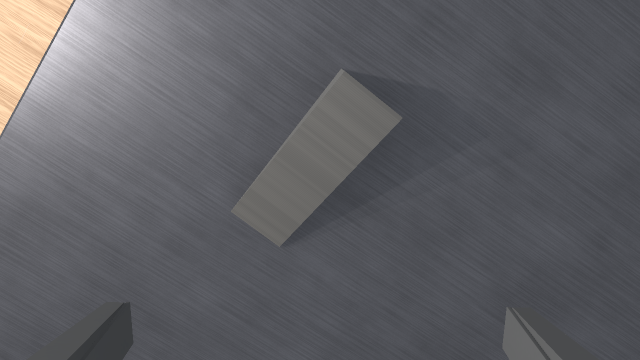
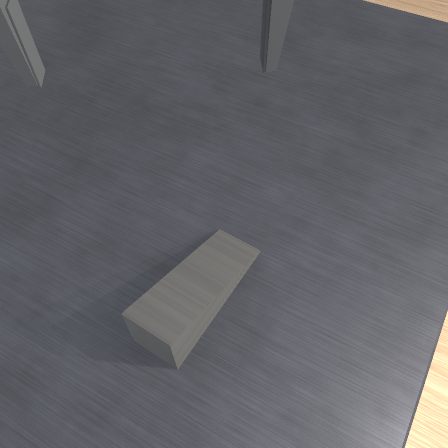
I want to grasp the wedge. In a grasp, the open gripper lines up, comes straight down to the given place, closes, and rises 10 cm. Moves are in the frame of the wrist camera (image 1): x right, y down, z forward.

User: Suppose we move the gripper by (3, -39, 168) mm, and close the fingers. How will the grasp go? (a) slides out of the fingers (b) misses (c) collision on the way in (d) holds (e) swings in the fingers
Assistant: a
